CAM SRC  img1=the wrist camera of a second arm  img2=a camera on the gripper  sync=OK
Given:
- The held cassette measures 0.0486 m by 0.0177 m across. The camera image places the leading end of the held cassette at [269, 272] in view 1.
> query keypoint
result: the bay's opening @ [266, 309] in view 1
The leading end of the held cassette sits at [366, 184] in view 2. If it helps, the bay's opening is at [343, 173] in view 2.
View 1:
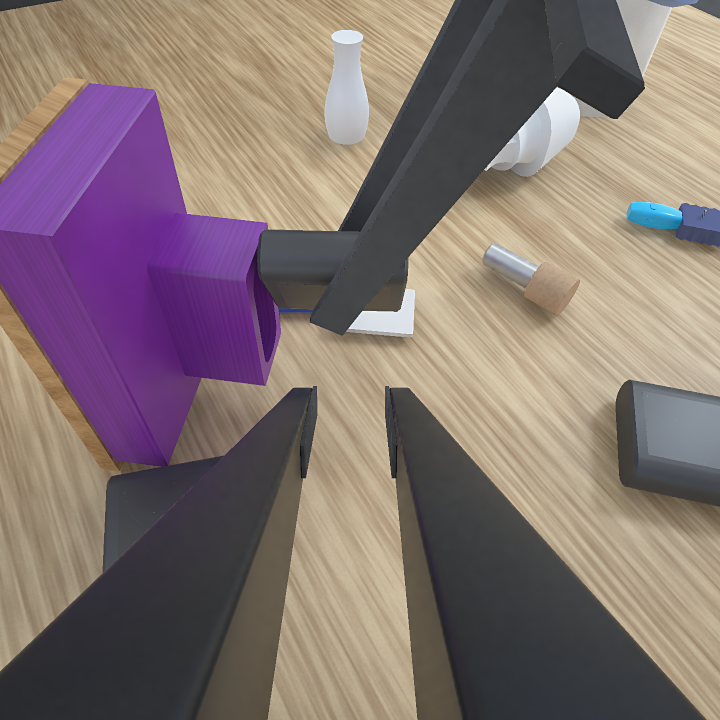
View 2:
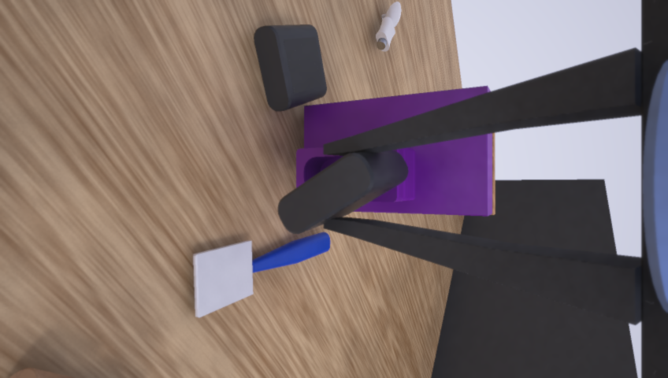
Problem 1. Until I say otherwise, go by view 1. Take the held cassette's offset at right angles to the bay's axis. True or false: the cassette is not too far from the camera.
True
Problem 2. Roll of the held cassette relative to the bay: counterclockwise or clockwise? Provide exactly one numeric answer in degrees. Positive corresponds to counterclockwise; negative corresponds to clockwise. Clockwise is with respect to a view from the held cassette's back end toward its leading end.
29.1
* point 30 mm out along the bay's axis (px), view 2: [314, 171]
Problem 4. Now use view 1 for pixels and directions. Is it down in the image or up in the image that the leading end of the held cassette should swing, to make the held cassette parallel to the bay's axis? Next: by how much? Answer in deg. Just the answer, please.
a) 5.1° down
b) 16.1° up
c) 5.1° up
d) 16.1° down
c
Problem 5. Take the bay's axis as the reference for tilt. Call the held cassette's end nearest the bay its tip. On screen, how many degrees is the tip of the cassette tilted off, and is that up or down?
5.1°, down
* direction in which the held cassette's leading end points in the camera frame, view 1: [-1.00, -0.03, 0.02]
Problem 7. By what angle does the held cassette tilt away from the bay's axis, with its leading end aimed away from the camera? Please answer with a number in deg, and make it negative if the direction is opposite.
-3.2
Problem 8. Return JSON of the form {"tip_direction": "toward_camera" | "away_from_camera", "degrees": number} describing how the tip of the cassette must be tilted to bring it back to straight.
{"tip_direction": "away_from_camera", "degrees": 3.2}
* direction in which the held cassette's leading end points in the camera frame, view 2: [0.44, -0.10, 0.89]
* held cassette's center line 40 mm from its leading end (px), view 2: [330, 193]
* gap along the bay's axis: 1.5 mm
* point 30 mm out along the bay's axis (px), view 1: [345, 319]
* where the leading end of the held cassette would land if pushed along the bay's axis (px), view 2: [367, 184]
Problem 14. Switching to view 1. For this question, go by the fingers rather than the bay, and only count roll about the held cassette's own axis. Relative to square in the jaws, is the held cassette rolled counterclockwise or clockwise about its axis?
counterclockwise
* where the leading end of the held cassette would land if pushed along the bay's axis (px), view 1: [265, 271]
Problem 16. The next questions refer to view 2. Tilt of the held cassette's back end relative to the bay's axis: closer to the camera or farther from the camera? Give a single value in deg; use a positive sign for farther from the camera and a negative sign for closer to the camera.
-1.5
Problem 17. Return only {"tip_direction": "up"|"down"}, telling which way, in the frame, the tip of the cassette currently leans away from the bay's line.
{"tip_direction": "up"}
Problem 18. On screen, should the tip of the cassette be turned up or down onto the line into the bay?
down
